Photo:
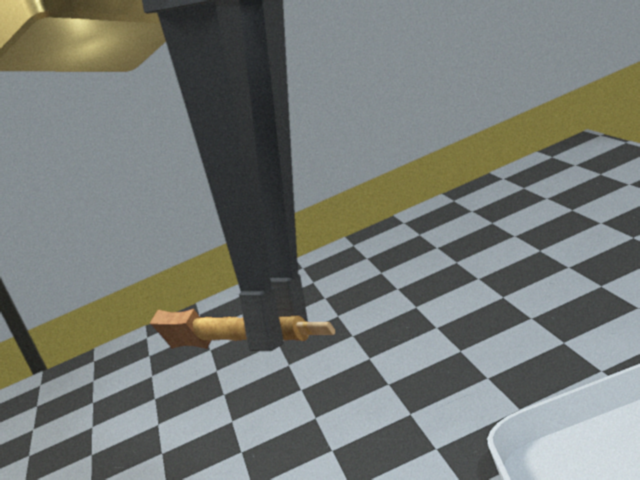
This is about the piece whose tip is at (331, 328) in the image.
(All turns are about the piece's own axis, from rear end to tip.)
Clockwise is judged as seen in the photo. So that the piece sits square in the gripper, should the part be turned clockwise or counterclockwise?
clockwise
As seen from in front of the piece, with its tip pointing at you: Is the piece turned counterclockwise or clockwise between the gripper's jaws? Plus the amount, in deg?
32° counterclockwise
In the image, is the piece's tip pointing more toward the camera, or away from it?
toward
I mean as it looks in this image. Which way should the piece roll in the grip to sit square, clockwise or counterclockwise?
clockwise
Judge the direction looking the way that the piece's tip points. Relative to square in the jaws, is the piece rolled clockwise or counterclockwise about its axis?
clockwise
